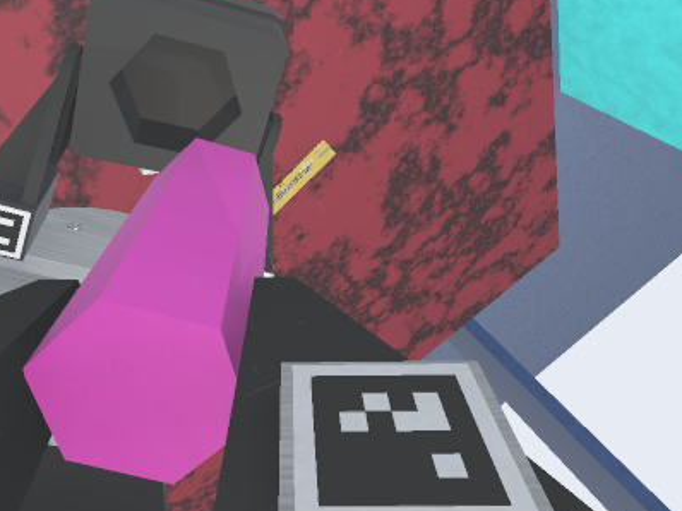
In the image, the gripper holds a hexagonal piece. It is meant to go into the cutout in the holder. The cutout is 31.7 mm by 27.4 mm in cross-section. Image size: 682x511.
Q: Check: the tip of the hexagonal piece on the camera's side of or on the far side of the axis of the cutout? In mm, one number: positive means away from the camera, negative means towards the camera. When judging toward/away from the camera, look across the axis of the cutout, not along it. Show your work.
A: Leading end at (212, 192), cutout at (177, 98)
Gap along the axis ≈ 13.6 mm
Pushed straight in, it lands at (212, 166)
Its miss has a component of 65.5 px away from the camera
Scale that way ≈ 3.74 px/mm
Offset = 65.5 / 3.74 = 17.5 mm
Answer: 17.5
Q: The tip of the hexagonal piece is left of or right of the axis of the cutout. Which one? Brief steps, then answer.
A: Leading end at (212, 192), cutout at (177, 98)
Gap along the axis ≈ 13.6 mm
Pushed straight in, it lands at (212, 166)
Its miss has a component of 38.3 px right
Scale that way ≈ 4.12 px/mm
Offset = 38.3 / 4.12 = 9.3 mm
Answer: right
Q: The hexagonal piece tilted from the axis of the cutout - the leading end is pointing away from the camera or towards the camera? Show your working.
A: If it were straight, the hexagonal piece would be seen about 30° from end-on
It's seen about 22° from end-on
Its tail end leans 30 - 22 = 8° towards the camera, so its leading end points away from the camera
Answer: away
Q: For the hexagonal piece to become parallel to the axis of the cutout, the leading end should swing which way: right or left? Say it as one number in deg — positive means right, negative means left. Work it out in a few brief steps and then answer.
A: Leading end at (212, 192)
50 mm back along its center line: (168, 316)
If it were straight, that would be at (215, 356)
The difference has a component of 49.2 px left
At about 6.82 px/mm, that's 49.2 / 6.82 = 7.2 mm
Its tail end leans asin(7.2 / 50) = 8° that way, so its leading end points right
Answer: -8
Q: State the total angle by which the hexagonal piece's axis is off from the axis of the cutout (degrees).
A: 12°
